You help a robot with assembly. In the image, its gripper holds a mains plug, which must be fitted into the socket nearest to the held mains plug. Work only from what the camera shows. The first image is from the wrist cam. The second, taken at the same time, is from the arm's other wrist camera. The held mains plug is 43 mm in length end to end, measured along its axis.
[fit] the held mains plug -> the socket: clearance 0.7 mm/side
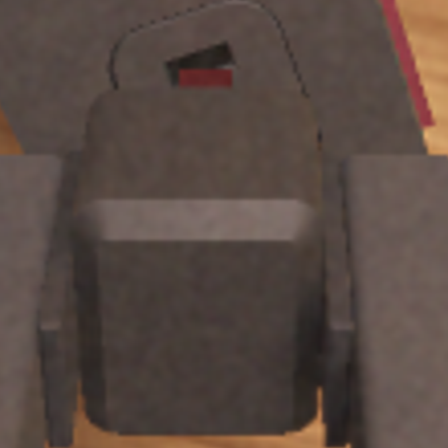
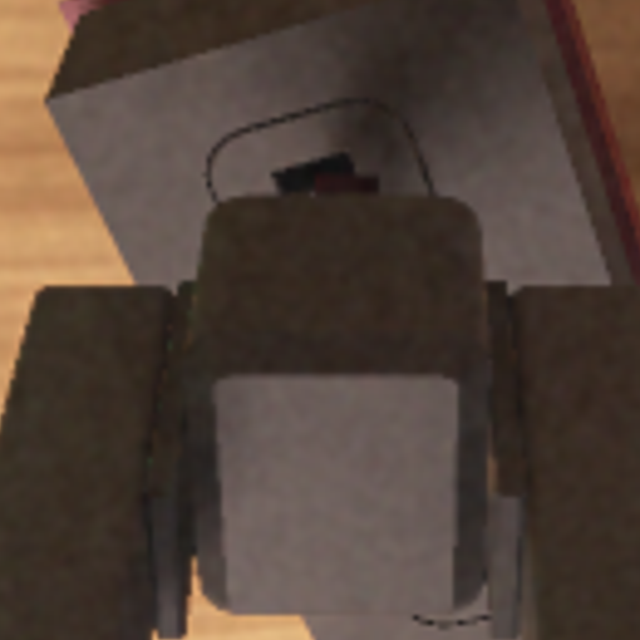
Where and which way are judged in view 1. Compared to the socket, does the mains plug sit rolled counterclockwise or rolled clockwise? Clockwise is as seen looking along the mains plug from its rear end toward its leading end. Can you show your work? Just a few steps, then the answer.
Across its leading end, its midline runs from (181, 119) to (232, 119)
Matched to the socket, that would run from (182, 126) to (231, 111)
So it's rolled about 19° clockwise
Answer: Clockwise
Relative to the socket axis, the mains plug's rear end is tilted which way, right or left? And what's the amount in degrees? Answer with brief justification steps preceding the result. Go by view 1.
Leading end at (206, 119)
30 mm back along its center line: (201, 262)
If it were straight, that would be at (215, 258)
The difference has a component of 13.7 px left
At about 9.33 px/mm, that's 13.7 / 9.33 = 1.5 mm
Its rear end leans asin(1.5 / 30) = 3° that way, so its leading end points right
Answer: Left, 3°
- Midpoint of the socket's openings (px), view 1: (217, 107)
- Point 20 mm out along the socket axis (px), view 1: (223, 194)
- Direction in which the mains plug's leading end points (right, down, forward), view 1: [0.00, -0.58, 0.82]
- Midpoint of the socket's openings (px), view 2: (336, 227)
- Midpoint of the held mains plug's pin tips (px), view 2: (348, 234)
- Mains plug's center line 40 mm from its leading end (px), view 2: (339, 476)
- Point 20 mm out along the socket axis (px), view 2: (321, 338)
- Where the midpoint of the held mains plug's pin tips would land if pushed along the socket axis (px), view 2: (349, 223)
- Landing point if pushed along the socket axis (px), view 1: (206, 111)
